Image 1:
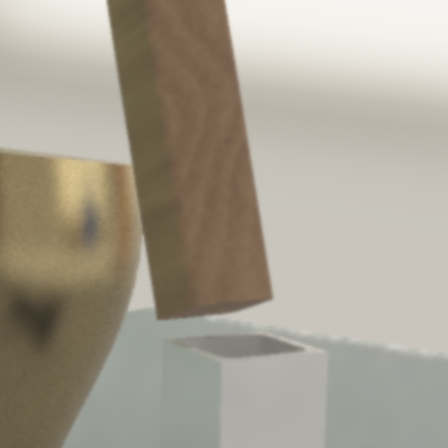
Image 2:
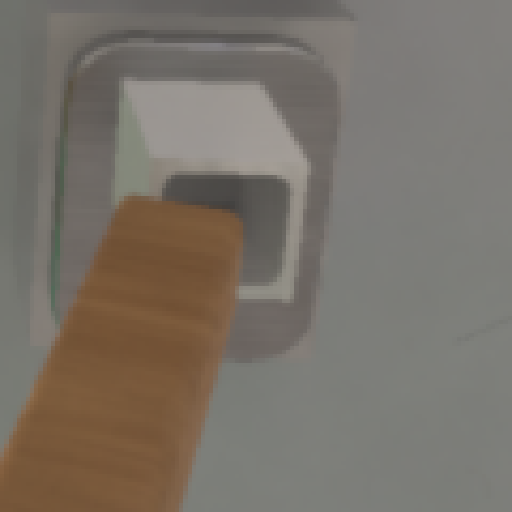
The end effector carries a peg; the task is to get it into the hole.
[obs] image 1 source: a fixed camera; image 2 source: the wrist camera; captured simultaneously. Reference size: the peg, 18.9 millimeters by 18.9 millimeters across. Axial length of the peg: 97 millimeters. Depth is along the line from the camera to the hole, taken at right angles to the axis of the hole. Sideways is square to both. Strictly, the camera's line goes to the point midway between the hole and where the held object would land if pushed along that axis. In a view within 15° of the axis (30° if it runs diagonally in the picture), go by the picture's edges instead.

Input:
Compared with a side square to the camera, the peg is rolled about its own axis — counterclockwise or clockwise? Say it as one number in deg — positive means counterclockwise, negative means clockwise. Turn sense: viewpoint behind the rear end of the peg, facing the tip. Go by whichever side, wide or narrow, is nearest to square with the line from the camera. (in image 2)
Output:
12.0
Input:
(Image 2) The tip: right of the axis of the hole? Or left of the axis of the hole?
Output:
left
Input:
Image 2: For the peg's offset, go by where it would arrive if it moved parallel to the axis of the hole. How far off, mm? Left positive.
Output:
8 mm
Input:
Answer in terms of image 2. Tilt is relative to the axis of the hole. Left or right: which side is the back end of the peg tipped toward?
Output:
Left
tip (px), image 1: (214, 309)
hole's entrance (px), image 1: (243, 345)
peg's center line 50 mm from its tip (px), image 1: (175, 61)
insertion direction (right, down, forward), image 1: [-0.03, 0.97, 0.26]
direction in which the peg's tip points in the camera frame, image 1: [0.16, 0.99, -0.01]
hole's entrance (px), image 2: (222, 229)
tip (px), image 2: (176, 257)
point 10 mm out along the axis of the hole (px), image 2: (236, 260)
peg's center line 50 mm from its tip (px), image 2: (110, 437)
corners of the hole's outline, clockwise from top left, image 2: (164, 170), (293, 176), (280, 287), (154, 281)
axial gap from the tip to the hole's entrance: 6 mm
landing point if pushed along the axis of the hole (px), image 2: (169, 239)
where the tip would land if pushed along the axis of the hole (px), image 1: (214, 339)
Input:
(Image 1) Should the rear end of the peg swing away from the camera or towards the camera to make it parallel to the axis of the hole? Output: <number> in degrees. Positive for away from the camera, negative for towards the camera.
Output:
-15.5
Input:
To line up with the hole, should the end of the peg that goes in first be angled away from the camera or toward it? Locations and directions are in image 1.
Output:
away
